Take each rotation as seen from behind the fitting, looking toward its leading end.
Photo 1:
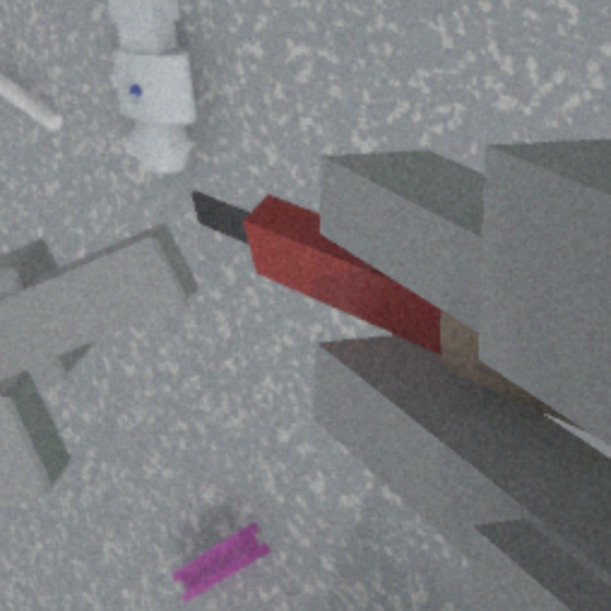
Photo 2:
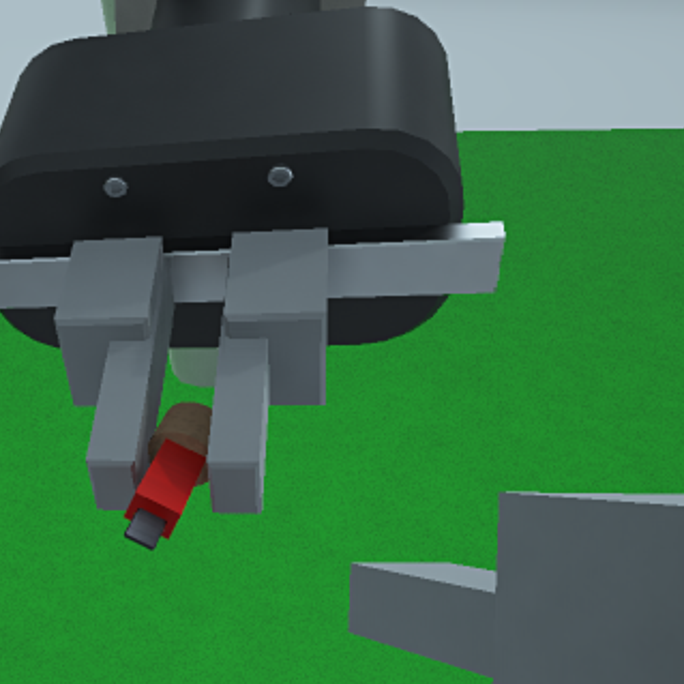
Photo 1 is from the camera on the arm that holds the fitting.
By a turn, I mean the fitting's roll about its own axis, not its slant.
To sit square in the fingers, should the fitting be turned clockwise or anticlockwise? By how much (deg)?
Clockwise, 26 deg
